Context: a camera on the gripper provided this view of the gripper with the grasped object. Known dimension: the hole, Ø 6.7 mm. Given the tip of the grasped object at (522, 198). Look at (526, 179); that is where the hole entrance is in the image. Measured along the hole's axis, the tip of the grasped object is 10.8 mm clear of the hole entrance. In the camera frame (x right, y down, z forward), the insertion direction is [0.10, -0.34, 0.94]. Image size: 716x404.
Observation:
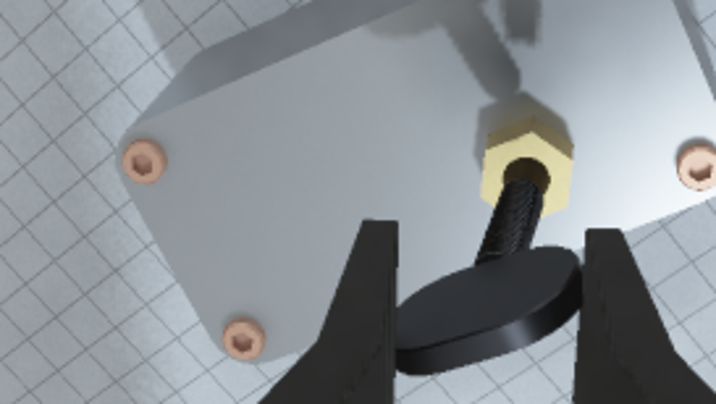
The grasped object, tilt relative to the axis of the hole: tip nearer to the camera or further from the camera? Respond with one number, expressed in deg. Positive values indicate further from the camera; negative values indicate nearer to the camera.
-3.9
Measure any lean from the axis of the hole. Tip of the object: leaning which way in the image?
Right
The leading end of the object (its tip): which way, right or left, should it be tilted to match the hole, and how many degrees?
Left, 5.5°
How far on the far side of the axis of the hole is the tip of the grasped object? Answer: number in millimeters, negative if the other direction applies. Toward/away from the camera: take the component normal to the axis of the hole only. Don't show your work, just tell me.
-2
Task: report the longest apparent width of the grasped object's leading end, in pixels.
44 px
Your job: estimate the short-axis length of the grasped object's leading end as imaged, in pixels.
39 px
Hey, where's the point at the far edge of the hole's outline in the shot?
(523, 201)
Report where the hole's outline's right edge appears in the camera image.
(550, 182)
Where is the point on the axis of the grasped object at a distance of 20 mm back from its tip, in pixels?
(496, 272)
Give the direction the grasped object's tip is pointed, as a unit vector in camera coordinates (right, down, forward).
[0.20, -0.39, 0.90]
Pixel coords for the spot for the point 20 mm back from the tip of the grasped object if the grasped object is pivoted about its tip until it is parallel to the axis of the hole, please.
(513, 265)
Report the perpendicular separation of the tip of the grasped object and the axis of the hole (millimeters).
2 mm
